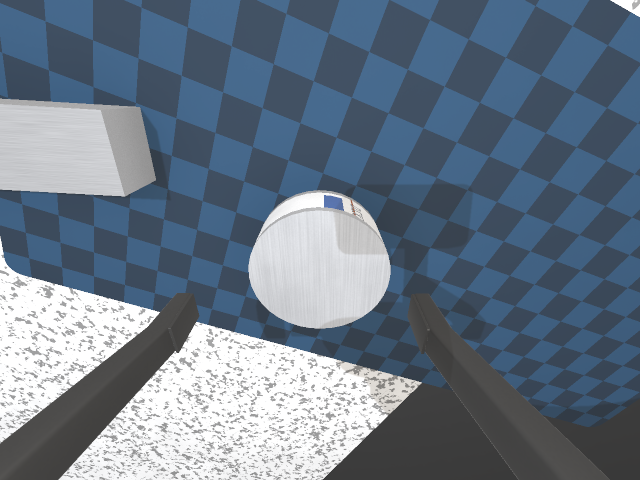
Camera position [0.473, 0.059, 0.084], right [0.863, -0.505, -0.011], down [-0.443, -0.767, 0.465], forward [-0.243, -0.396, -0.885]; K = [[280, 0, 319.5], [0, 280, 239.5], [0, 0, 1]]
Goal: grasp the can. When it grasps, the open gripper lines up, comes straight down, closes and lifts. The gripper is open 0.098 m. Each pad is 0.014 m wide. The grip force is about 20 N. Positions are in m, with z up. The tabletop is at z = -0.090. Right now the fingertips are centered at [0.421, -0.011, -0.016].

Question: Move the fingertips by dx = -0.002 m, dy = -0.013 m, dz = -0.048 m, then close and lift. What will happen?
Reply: It's held firmly, and lifts cleanly.
